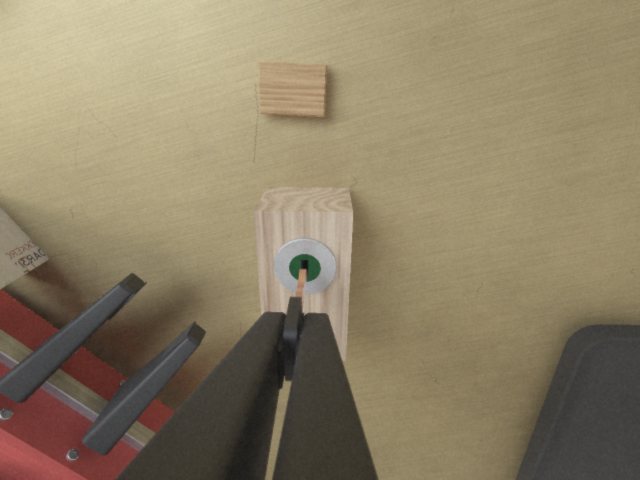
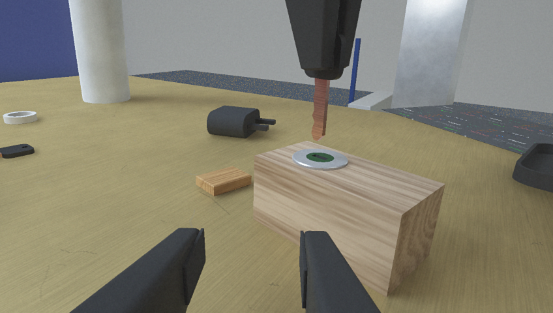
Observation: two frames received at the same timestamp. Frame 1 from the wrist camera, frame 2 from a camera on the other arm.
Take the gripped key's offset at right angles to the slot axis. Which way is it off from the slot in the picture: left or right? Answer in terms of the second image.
Left

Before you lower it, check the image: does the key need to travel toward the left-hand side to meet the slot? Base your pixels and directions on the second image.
No

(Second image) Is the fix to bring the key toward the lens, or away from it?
Toward the lens, 1.6 mm.
